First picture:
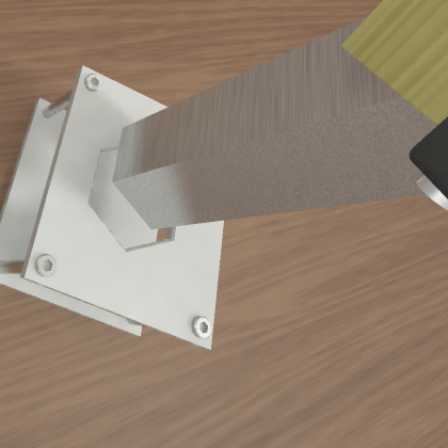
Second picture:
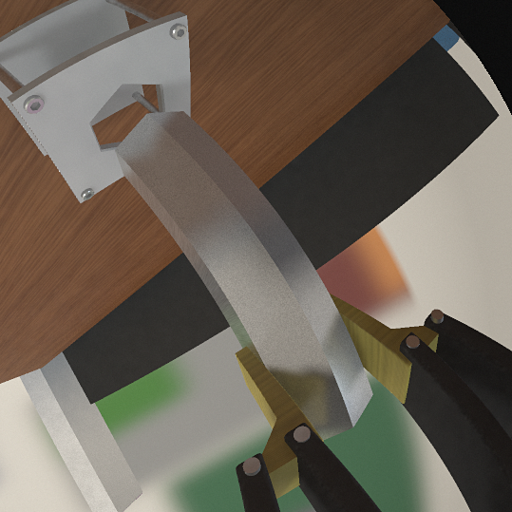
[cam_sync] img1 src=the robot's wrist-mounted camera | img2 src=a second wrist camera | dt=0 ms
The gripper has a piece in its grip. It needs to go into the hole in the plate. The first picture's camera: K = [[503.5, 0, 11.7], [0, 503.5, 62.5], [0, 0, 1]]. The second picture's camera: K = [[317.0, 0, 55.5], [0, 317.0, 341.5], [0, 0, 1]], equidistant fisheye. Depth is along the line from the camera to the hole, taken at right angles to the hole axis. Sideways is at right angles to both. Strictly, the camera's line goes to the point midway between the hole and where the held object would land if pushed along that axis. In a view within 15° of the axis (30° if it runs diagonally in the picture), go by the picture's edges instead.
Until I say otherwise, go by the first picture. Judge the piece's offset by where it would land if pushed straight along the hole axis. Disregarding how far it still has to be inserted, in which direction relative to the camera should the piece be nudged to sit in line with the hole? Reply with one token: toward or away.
toward
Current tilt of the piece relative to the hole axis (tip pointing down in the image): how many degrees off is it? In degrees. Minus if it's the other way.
0
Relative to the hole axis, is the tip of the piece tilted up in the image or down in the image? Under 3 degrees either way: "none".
none
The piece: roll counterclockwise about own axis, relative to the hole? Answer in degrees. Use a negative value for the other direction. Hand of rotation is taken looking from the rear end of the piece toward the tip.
1
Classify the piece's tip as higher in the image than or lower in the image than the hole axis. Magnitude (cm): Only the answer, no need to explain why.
Higher, 0.51 cm
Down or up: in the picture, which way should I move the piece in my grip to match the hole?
down
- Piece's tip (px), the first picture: (159,172)
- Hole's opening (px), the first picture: (137,194)
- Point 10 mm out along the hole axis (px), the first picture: (153,190)
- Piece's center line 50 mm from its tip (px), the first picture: (277,139)
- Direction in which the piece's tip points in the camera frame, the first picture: [-0.36, 0.36, 0.86]
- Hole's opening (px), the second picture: (130,118)
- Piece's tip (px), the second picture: (152,143)
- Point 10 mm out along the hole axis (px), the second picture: (145,131)
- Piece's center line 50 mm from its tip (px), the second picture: (230,235)
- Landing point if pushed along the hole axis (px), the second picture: (134,125)
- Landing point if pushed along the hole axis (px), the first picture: (137,178)
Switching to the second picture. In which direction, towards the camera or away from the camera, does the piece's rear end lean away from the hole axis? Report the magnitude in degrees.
0 degrees
